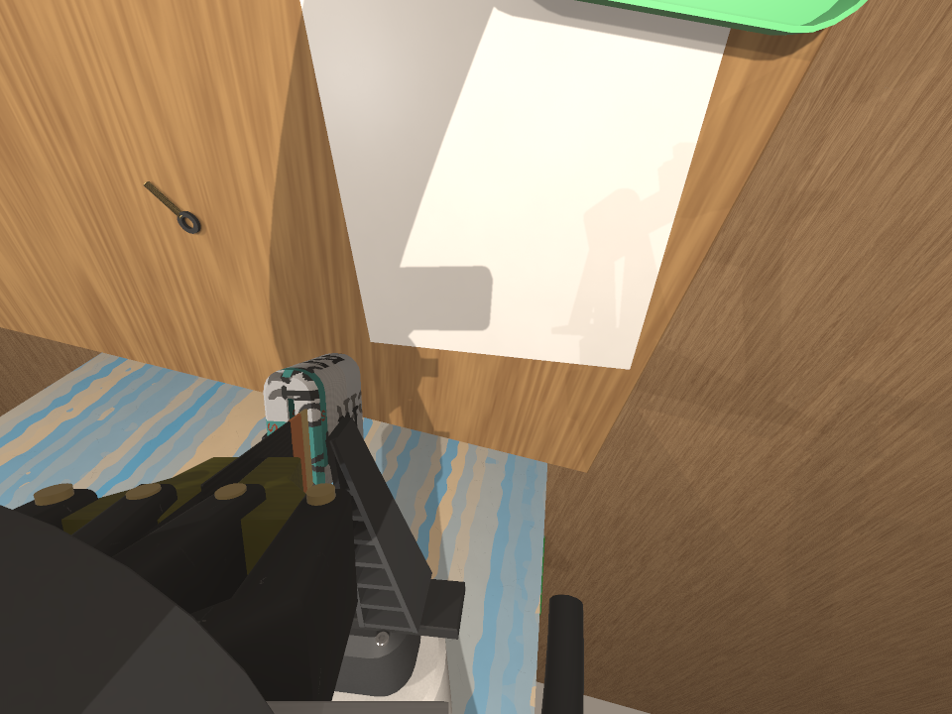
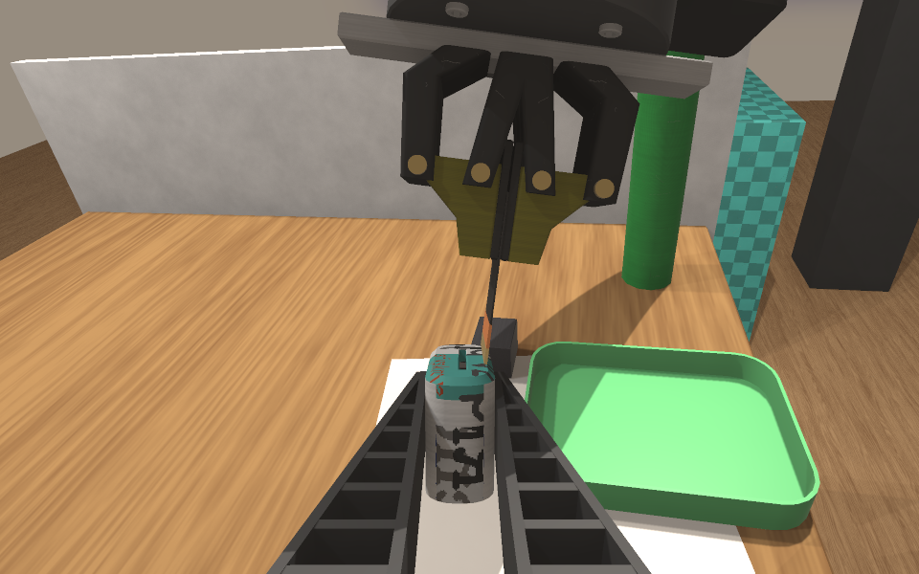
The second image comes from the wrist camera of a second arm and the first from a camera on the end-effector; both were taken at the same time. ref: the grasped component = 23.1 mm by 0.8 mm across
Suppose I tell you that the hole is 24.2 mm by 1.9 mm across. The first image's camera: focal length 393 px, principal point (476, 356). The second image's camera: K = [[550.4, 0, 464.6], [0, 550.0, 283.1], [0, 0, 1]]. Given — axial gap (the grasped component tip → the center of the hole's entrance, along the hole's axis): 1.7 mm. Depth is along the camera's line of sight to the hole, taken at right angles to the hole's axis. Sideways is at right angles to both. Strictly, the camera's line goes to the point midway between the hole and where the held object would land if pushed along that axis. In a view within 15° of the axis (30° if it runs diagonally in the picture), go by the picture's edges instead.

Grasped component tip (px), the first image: (308, 447)
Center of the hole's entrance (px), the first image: (293, 438)
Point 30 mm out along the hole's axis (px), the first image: (214, 490)
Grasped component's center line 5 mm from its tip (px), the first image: (301, 454)
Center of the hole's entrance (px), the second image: (462, 358)
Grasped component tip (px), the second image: (483, 353)
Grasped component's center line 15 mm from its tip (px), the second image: (490, 299)
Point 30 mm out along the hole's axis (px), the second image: (463, 248)
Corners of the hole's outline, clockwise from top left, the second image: (459, 348), (465, 348), (466, 369), (459, 369)
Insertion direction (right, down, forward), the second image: [0.00, 1.00, 0.10]
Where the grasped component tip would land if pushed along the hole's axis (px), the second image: (483, 359)
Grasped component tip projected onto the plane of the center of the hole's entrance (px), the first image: (312, 445)
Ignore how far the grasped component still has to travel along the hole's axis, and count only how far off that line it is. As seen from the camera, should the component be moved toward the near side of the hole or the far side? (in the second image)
far
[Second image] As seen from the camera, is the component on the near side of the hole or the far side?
near
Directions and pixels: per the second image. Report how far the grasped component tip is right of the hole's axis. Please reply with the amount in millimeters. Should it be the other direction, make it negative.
5.6
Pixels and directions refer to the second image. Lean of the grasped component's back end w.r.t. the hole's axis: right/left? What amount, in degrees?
7 degrees right
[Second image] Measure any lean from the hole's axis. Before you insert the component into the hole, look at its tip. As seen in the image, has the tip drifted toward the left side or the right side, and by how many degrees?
The left side, 7 degrees
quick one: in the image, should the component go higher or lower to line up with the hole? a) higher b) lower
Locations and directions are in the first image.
a
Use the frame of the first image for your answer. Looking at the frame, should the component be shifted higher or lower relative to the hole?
Higher
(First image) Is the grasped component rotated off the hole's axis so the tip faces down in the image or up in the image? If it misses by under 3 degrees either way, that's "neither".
Up
